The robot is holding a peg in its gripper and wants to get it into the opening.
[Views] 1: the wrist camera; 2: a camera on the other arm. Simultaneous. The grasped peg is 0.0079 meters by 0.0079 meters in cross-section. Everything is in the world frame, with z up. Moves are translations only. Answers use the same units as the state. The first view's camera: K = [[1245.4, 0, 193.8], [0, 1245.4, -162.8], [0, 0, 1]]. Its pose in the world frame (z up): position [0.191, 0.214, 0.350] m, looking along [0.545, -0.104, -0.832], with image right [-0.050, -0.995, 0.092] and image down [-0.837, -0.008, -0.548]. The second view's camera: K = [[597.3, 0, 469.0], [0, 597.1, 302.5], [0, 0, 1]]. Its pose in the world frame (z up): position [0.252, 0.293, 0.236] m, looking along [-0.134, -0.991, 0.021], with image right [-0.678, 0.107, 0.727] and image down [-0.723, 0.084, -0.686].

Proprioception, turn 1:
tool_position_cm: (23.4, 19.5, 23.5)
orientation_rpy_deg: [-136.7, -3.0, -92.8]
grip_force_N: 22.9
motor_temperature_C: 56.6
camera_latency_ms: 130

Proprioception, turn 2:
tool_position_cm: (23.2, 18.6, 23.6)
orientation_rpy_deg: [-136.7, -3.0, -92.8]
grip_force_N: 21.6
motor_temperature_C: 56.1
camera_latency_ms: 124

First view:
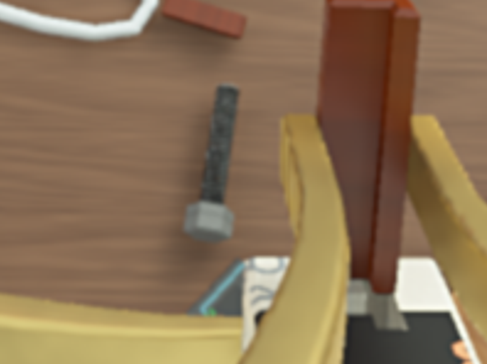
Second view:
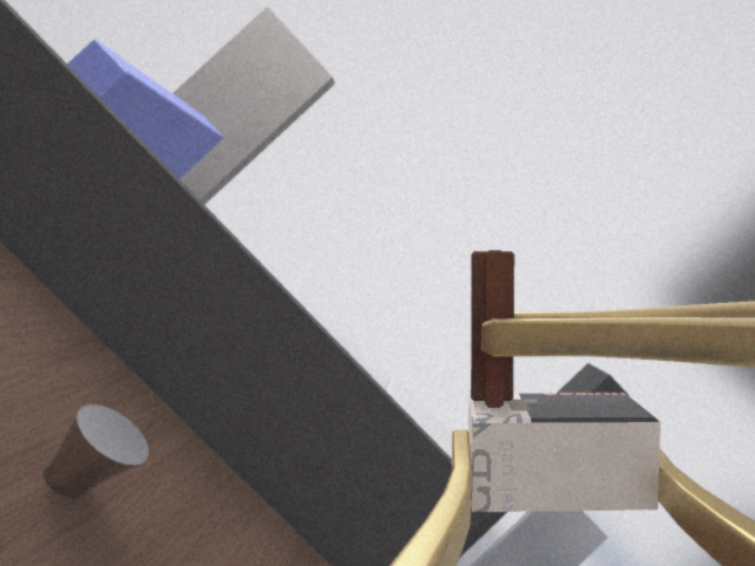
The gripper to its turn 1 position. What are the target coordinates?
(23.4, 19.5, 23.5)
